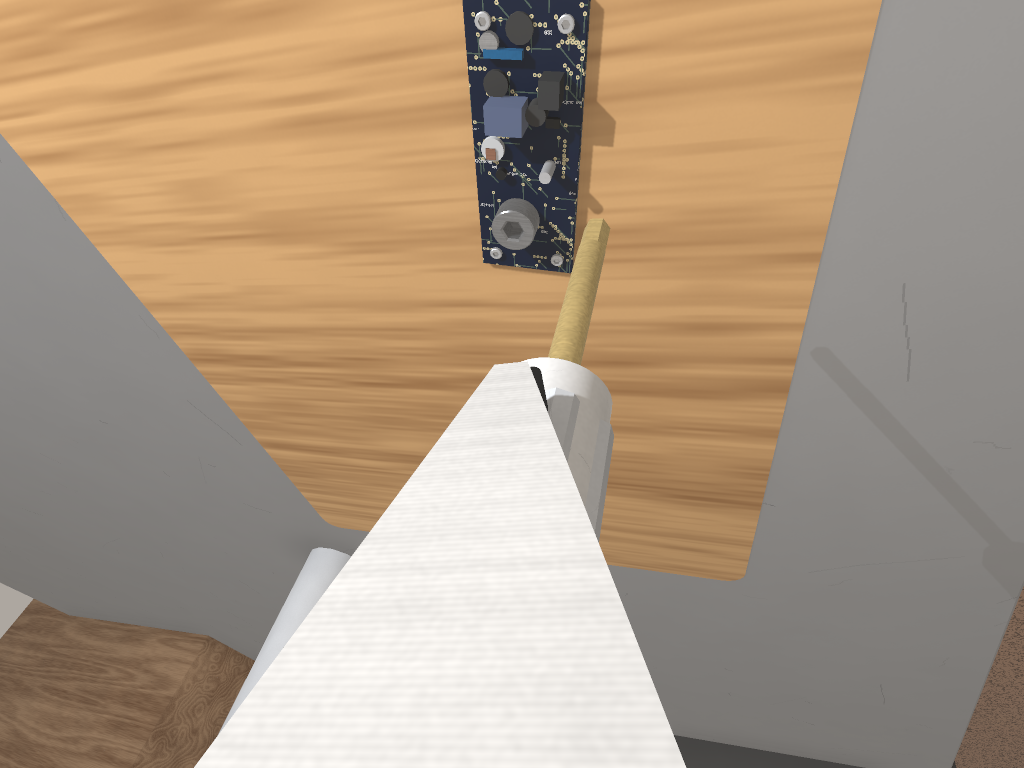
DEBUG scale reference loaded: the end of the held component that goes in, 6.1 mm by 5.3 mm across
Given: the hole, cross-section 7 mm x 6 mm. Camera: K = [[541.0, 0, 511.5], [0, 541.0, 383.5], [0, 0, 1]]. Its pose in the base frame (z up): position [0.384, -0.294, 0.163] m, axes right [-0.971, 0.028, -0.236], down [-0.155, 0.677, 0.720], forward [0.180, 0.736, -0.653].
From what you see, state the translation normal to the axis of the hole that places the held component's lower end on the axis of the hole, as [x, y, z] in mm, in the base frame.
[30.2, 26.6, 0.0]
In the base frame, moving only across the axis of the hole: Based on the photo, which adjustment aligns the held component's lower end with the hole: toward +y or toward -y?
+y
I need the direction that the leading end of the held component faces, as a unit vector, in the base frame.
[0.00, 0.00, -1.00]
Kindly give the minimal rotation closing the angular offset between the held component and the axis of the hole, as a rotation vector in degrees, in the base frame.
[0, 0, 0]
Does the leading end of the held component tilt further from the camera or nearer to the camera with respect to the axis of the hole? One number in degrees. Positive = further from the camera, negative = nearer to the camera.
0
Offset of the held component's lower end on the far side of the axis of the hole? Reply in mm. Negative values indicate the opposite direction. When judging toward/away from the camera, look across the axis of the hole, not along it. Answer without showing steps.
-34.0
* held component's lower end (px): (597, 227)
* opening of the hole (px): (512, 231)
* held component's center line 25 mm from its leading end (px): (581, 292)
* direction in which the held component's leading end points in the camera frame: [0.24, -0.72, 0.65]
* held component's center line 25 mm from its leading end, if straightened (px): (581, 292)
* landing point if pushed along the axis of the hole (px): (614, 159)
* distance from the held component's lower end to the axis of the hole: 40.3 mm
